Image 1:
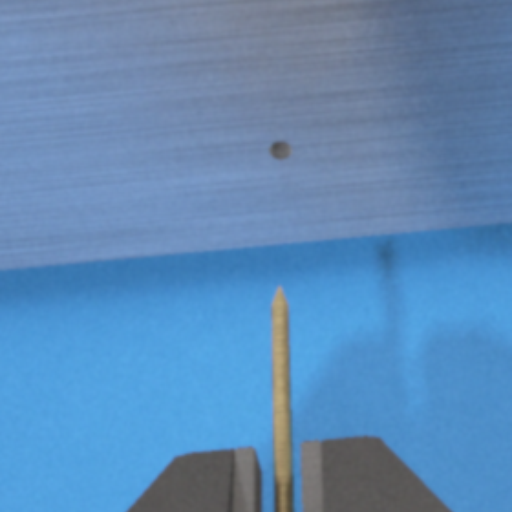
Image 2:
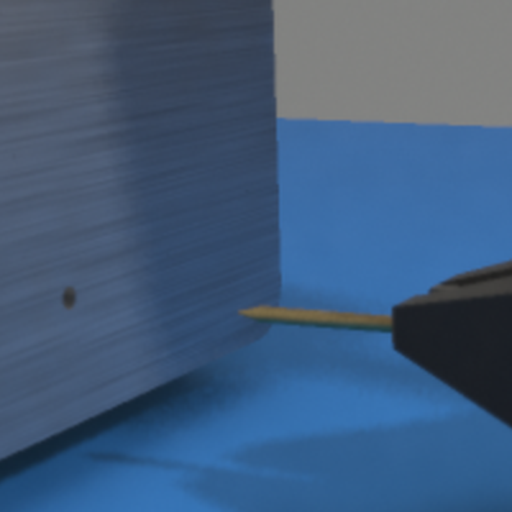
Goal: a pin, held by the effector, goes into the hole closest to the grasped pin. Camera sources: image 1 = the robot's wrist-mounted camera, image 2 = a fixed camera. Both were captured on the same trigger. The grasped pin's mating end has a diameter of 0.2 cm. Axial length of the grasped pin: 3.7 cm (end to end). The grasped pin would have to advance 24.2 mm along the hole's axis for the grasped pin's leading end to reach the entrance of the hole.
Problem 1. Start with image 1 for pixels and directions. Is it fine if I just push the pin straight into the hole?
Yes. It's lined up and straight, so push it straight in.

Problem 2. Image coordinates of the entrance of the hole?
(280, 150)

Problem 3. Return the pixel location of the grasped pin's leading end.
(279, 287)

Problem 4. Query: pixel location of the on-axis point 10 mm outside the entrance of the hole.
(281, 202)

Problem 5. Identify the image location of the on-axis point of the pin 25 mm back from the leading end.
(283, 477)

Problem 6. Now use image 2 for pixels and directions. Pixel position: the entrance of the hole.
(69, 298)

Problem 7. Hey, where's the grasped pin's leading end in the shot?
(238, 312)

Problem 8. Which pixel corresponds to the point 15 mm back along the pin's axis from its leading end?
(352, 321)

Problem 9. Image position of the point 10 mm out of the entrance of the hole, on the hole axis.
(138, 303)

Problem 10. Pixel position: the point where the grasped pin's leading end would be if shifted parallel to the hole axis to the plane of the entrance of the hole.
(67, 298)

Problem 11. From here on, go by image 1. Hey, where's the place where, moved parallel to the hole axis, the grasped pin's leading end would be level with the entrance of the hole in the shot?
(277, 150)
